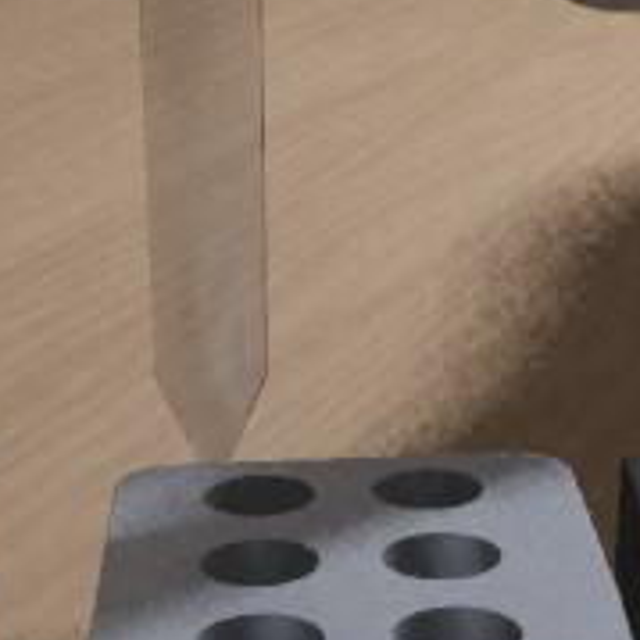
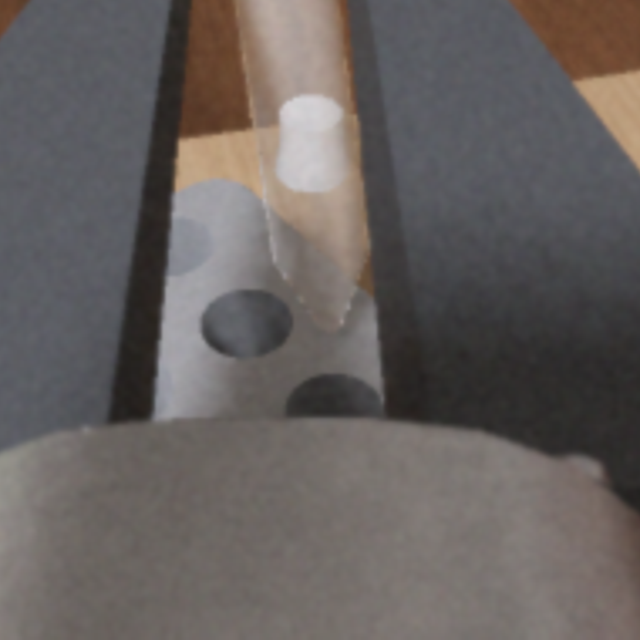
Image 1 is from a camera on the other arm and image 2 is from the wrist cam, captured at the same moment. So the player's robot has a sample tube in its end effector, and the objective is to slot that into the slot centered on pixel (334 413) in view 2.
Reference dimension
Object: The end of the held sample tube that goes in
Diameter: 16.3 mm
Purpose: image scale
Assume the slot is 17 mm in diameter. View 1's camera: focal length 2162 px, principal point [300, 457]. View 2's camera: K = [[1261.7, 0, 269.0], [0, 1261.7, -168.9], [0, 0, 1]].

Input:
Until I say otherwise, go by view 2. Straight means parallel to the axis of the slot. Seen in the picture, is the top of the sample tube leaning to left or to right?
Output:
left

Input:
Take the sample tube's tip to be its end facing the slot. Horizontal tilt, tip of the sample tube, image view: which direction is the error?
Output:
Right

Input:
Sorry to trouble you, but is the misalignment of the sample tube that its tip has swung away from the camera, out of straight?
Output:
No

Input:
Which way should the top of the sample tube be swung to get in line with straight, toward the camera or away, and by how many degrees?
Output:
Toward the camera, 5°

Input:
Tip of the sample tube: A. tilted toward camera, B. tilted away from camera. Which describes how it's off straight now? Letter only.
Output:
A

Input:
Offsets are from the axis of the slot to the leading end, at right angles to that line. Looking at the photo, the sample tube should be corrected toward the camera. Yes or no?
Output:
Yes
